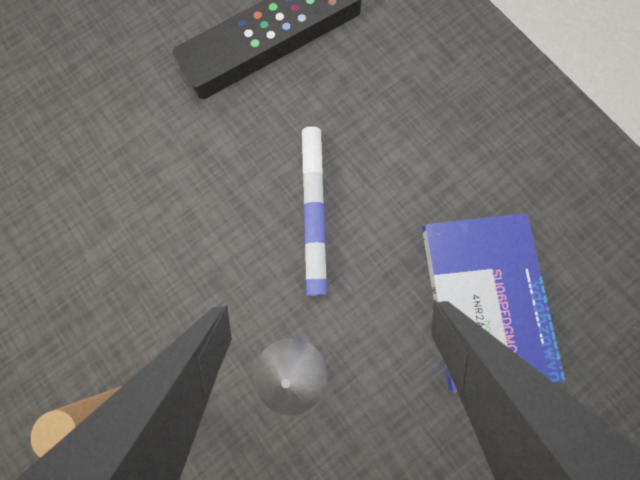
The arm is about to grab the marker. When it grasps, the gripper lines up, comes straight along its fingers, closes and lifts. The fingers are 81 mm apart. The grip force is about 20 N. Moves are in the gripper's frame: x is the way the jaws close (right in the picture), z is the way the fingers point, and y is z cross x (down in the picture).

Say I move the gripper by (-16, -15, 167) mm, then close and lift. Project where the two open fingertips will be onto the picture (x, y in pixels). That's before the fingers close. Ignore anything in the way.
(258, 198) and (357, 195)

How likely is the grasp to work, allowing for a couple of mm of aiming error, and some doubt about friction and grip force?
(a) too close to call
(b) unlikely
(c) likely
c

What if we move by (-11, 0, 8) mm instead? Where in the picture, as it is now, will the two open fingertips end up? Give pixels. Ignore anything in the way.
(209, 312) and (400, 307)

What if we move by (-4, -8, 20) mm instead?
(230, 283) and (412, 278)

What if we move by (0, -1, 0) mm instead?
(229, 320) and (432, 315)

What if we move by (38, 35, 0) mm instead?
(327, 390) and (517, 386)

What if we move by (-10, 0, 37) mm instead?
(228, 282) and (390, 278)

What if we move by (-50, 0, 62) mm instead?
(169, 265) and (311, 261)

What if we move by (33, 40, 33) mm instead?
(316, 353) and (473, 350)

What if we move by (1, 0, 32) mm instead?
(248, 287) and (415, 282)
